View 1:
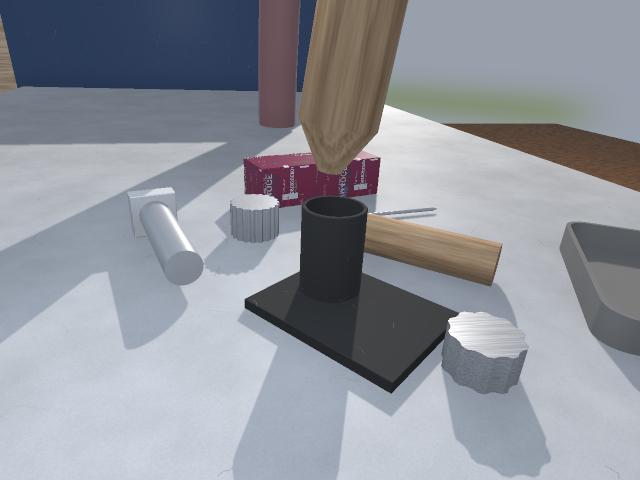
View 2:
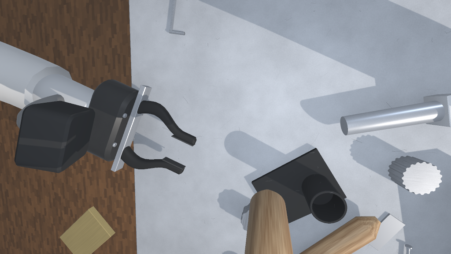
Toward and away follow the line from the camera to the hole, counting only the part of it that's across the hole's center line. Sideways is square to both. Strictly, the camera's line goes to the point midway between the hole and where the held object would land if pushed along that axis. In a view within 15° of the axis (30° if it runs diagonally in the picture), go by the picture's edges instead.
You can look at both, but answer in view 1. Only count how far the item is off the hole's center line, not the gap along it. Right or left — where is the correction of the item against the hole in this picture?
Right
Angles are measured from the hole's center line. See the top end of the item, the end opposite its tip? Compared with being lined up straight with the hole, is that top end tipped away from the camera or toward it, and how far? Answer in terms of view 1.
Away from the camera, 3 degrees.
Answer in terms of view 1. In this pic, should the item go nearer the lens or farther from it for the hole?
Farther
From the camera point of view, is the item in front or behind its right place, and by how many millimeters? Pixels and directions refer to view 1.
In front, 58.2 mm
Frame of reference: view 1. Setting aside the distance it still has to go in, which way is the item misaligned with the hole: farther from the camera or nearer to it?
Nearer
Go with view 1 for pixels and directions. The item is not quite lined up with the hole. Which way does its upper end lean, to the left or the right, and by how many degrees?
To the right, 8°
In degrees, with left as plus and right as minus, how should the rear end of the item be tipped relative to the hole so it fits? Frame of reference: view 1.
+8°
